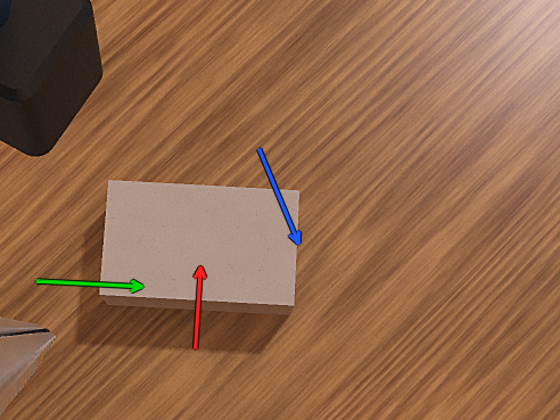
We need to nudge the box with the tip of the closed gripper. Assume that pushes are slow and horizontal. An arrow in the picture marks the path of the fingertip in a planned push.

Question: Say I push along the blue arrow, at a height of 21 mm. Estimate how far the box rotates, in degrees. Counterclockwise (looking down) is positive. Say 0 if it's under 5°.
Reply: -30
